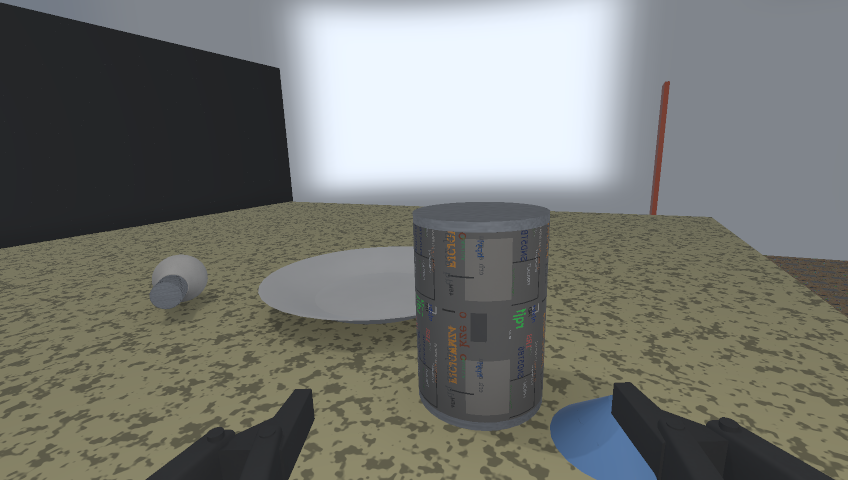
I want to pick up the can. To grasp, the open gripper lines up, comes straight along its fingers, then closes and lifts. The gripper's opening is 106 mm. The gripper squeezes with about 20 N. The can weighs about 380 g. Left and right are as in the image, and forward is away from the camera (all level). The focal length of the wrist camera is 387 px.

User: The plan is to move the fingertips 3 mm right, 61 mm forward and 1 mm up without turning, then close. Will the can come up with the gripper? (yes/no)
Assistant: no

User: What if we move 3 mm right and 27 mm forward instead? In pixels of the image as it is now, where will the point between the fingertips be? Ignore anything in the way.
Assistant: (462, 361)

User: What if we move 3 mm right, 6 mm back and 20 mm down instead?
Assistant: (473, 464)
